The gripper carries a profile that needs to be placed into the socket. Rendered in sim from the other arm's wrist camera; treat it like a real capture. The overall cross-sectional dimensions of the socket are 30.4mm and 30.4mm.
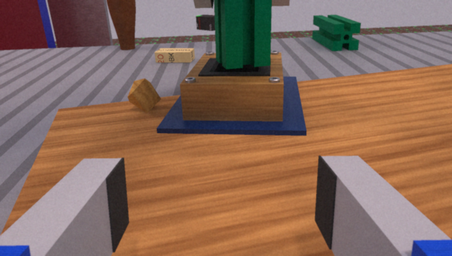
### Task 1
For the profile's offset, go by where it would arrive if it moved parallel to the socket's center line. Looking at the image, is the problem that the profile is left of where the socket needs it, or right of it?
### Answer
It's right of it.
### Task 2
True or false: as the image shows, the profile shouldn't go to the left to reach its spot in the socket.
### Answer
False
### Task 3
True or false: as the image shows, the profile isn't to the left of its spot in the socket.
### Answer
True
